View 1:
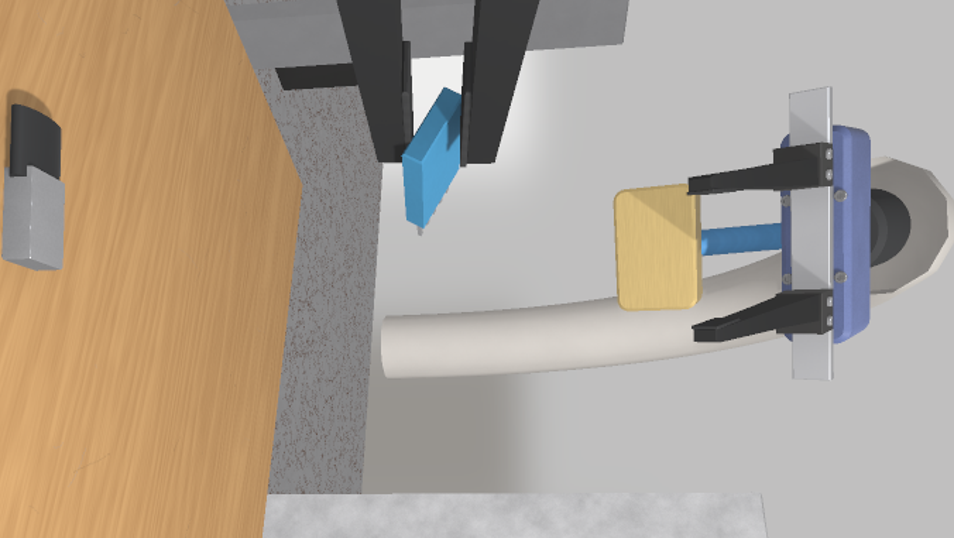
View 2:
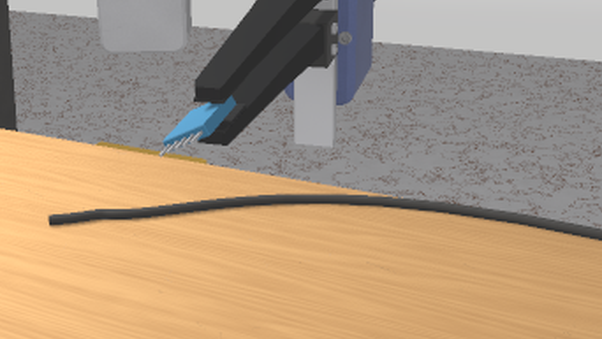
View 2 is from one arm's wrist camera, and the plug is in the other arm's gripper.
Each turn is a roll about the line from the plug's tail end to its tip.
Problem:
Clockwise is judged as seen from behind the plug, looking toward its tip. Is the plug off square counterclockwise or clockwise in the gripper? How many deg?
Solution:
clockwise, 28°

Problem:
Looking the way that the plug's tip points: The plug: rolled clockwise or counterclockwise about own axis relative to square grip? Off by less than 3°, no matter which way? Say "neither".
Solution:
clockwise

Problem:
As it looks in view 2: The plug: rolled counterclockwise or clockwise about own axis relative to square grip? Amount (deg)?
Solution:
counterclockwise, 28°

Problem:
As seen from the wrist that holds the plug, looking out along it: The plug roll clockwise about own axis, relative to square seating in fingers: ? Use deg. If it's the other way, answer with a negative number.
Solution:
28
